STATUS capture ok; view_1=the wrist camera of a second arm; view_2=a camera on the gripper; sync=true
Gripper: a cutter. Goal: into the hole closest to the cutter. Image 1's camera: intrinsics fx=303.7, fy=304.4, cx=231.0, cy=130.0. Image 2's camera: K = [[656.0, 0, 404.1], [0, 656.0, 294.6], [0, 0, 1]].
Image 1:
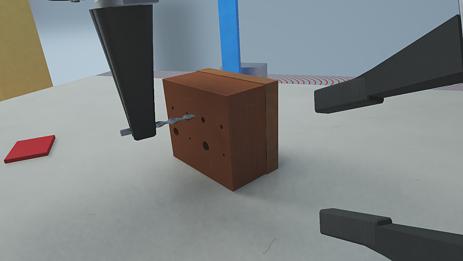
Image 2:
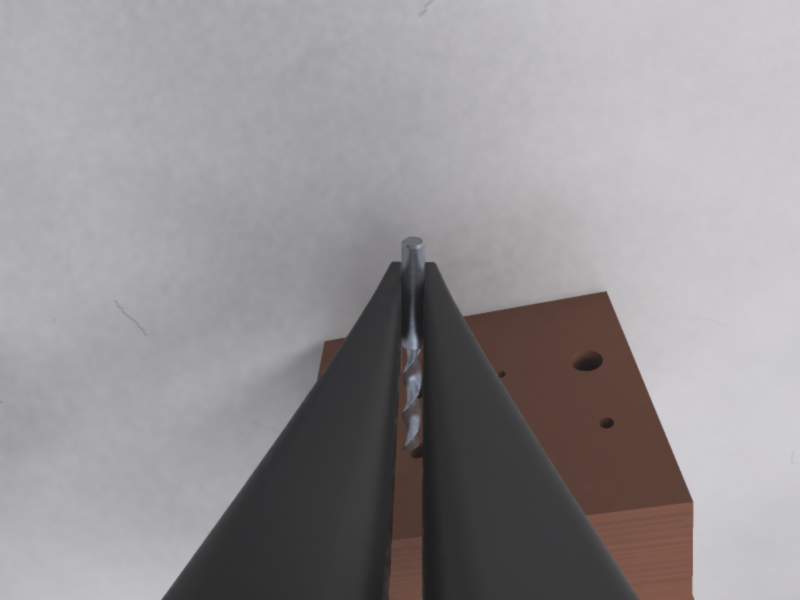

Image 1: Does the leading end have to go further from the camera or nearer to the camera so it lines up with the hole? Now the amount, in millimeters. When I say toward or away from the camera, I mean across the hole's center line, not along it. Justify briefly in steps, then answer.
Image 1: leading end at [194, 115], hole at [203, 119]
Image 2: leading end at [410, 446], hole at [418, 450]
Let g be the gap along the axis, d the offset away from image 1's camera, and s the offset downward in image 1
s ≈ -4.8 mm
In image 1 it looks 5.1 mm out along the axis: 0.85 g + 0.53 d + 0.01 s = 5.1
In image 2 it looks -1.4 mm across the axis (right is positive): 0.99 d - 0.16 s = -1.4
Solving: g = 7.4 mm, d = -2.2 mm
=> further, 2.2 mm

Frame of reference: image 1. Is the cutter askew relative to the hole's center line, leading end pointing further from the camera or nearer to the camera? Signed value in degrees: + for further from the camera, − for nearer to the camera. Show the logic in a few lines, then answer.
If it were straight, the cutter would be seen about 59° from end-on
It's seen about 72° from end-on
Its rear end leans 72 - 59 = 13° further from the camera, so its leading end points nearer to the camera
=> -13
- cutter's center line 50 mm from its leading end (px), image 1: [126, 132]
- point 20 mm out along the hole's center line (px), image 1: [180, 127]
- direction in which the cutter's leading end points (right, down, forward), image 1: [0.88, -0.24, 0.40]
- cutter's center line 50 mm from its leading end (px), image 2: [413, 258]
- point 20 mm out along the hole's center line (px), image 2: [398, 390]
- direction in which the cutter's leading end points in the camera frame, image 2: [0.00, 0.83, 0.55]
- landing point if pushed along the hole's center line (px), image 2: [417, 467]
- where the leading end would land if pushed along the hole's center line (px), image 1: [202, 113]
